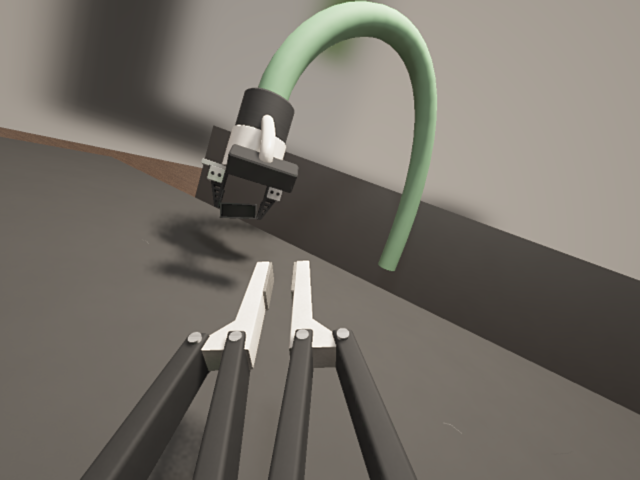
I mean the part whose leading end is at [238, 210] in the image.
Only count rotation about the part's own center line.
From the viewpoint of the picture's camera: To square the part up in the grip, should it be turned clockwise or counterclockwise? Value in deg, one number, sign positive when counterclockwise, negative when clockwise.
-15

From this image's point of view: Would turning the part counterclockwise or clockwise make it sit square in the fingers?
Clockwise

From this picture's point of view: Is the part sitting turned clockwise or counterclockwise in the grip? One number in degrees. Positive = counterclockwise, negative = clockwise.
15

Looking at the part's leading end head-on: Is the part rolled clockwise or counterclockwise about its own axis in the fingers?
Counterclockwise
